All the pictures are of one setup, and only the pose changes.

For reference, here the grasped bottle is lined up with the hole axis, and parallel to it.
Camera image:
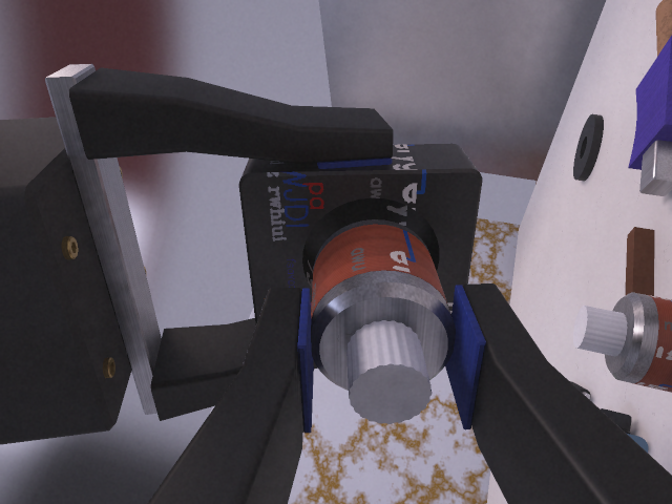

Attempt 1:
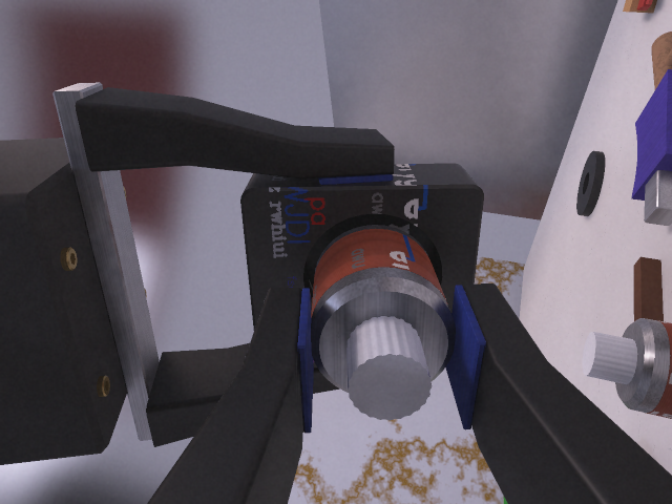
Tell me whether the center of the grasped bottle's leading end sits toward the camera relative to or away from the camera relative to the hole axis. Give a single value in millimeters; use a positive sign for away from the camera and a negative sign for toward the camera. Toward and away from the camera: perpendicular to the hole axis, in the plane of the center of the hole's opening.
-0.9

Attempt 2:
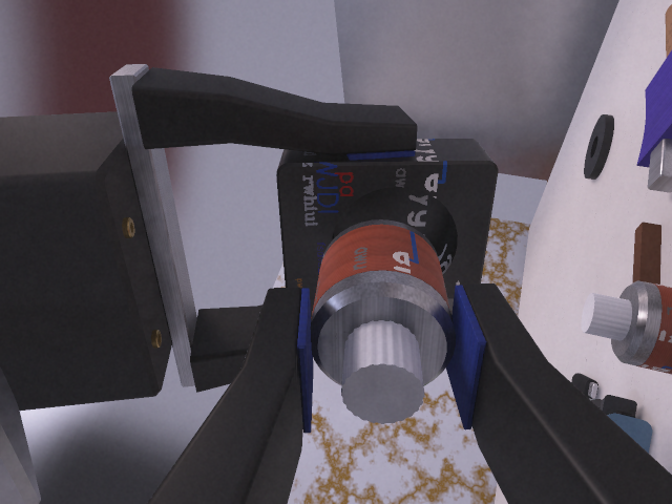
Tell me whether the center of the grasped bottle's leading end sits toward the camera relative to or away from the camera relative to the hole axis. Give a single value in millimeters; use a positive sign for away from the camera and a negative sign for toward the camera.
-3.1

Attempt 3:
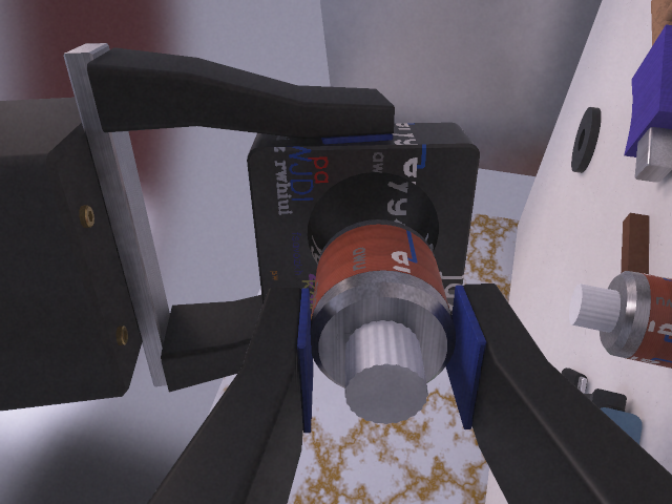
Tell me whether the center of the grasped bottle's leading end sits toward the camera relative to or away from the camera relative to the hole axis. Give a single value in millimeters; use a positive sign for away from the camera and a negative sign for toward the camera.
3.4

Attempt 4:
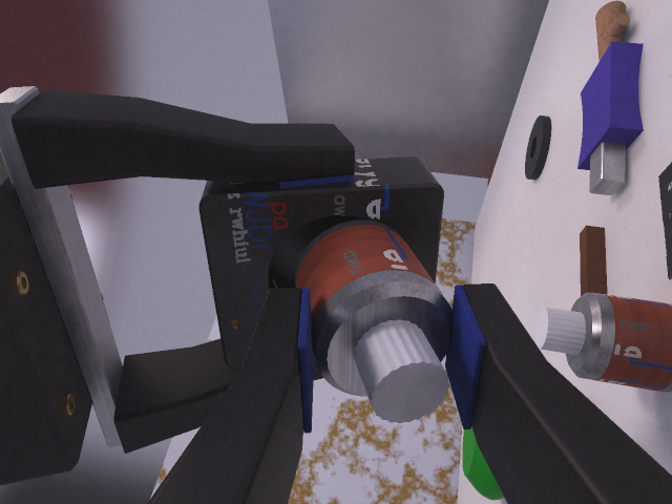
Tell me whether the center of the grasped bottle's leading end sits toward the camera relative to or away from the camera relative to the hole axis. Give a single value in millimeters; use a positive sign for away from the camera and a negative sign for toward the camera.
-2.5

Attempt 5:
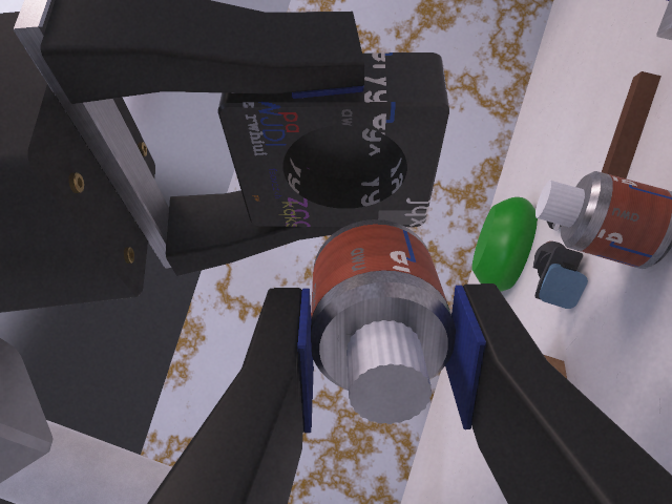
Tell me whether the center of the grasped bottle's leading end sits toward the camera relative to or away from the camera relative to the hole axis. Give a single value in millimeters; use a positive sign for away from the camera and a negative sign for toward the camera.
0.5

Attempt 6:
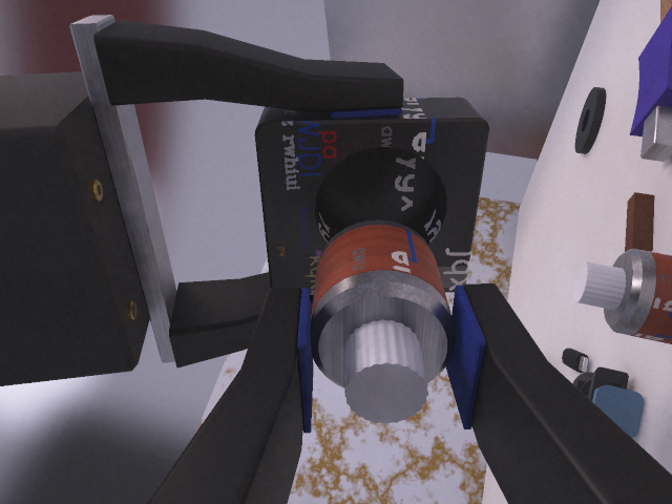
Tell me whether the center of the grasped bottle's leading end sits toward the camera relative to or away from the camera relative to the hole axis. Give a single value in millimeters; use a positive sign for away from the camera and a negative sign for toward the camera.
8.4

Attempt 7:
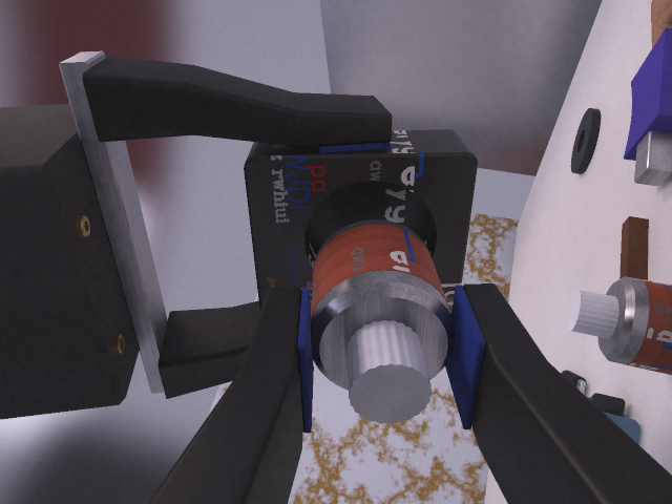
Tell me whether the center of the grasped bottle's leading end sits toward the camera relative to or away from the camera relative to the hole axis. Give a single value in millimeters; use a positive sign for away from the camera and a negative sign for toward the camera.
1.7
